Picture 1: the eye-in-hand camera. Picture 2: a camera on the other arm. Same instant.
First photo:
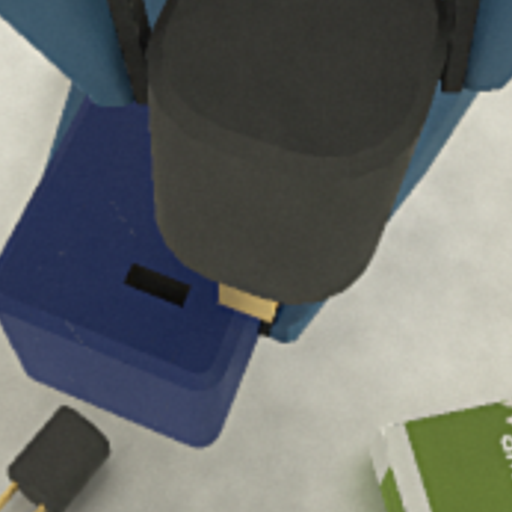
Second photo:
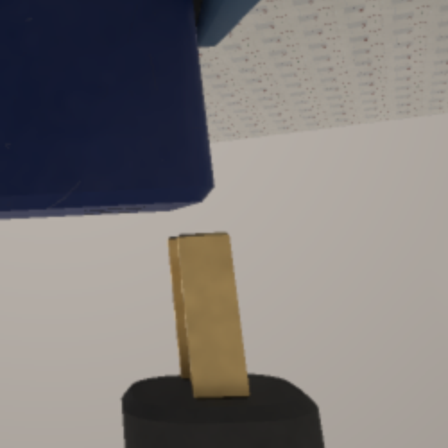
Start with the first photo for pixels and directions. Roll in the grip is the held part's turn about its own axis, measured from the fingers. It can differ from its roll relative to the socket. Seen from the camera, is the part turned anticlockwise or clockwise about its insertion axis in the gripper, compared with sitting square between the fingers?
Clockwise
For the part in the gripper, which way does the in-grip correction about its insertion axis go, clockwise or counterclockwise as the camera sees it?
counterclockwise
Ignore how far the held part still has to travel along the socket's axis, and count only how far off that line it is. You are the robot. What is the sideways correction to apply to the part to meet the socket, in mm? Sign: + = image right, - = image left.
-10 mm
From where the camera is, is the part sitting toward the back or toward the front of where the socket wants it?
front
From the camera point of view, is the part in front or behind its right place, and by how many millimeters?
In front, 3 mm
